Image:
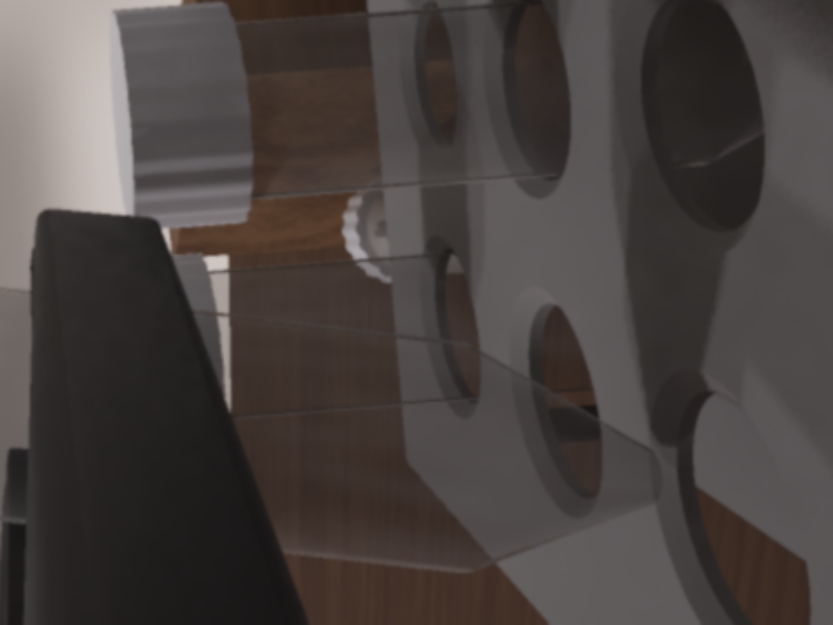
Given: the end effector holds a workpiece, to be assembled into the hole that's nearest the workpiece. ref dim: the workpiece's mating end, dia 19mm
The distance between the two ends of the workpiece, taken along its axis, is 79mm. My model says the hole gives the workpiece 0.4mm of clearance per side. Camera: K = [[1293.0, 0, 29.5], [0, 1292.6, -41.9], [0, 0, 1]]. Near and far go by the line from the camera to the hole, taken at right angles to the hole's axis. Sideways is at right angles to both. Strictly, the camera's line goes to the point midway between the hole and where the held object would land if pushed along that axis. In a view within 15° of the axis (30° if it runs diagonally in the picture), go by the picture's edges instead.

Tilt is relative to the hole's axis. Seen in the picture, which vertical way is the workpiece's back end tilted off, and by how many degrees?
Up, 9.9°
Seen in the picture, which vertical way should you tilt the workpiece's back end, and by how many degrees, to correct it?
Down, 9.9°
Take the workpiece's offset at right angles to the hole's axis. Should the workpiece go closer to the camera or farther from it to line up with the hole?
Closer
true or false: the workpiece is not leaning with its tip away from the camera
false
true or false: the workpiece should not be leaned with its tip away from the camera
true
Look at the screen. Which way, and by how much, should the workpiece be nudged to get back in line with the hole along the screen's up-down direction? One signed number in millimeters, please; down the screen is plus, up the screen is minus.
+4 mm
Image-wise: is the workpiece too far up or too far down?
Too far up
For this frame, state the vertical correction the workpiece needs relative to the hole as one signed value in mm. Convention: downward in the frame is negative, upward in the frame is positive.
-4 mm
